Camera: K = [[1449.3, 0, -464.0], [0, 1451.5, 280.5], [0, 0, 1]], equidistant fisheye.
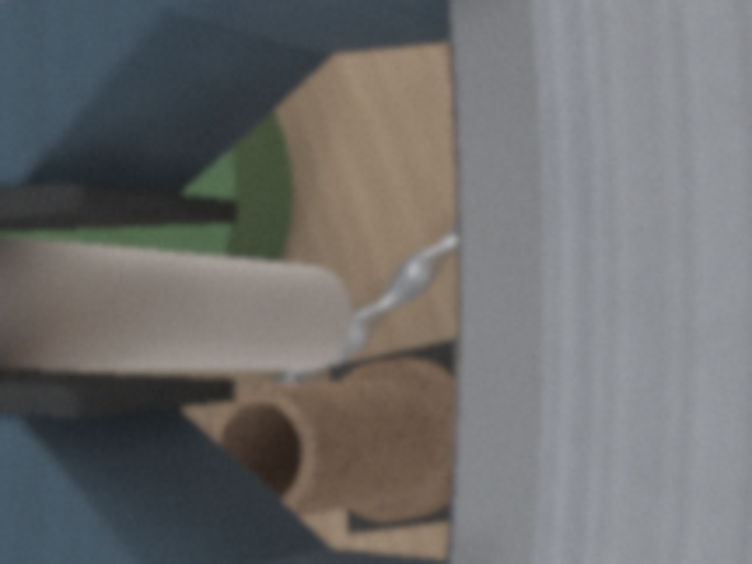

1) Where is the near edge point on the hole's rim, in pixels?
[302, 453]
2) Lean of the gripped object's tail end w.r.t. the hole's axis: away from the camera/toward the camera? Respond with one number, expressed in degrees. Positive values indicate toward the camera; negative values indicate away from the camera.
1
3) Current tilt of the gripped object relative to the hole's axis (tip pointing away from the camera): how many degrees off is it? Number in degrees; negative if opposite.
1
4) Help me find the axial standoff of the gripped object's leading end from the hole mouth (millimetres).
0.2 mm
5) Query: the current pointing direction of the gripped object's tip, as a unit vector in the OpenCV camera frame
[0.88, 0.04, 0.48]
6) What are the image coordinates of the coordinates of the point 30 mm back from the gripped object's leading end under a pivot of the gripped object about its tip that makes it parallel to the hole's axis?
[100, 312]
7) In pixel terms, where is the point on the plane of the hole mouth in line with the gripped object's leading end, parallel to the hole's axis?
[311, 318]
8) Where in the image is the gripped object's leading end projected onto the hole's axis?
[258, 454]
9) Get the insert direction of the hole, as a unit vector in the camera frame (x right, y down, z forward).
[0.88, 0.03, 0.47]
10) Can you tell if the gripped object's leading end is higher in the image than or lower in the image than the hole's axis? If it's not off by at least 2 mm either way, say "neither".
Higher
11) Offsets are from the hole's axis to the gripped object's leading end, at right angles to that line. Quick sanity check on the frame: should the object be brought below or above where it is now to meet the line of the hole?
Below
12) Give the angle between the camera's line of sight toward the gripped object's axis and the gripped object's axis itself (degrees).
31°
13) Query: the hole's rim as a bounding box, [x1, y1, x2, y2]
[219, 402, 302, 505]
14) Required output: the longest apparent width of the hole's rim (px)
104 px
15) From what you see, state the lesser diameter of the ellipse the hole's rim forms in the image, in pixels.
83 px
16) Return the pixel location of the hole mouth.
[260, 454]
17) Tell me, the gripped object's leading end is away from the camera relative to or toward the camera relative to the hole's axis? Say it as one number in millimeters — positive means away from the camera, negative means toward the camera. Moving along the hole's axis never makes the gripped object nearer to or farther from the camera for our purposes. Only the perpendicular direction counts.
-6.0
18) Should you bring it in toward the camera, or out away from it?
Out away from it
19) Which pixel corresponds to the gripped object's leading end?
[310, 318]
